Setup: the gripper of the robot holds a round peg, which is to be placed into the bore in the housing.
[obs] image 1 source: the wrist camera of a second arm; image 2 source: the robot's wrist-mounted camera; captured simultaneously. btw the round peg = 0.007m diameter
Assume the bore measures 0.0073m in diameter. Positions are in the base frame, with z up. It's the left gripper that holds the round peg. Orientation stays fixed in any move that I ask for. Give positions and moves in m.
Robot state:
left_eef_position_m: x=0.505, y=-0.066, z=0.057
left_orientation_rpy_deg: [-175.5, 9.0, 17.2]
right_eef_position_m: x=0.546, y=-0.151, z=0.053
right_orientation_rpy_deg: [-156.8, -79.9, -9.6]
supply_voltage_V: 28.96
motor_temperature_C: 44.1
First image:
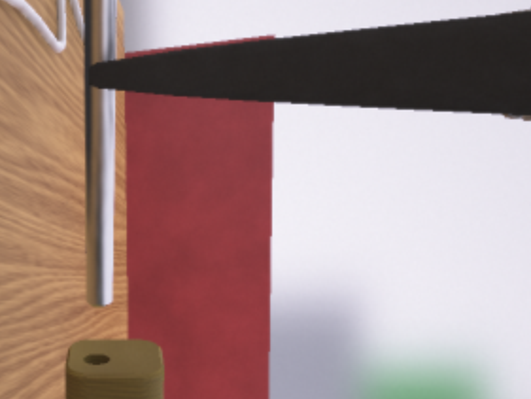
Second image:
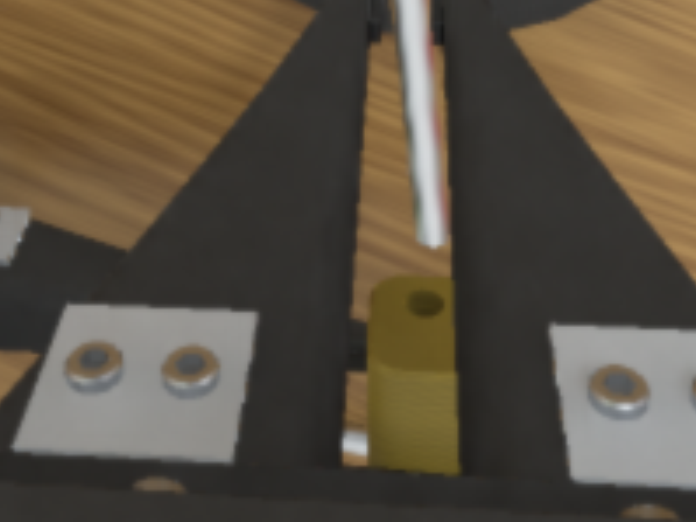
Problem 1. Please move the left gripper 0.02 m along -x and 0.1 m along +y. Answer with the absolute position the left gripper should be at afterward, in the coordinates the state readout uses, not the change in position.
x=0.485, y=0.034, z=0.057
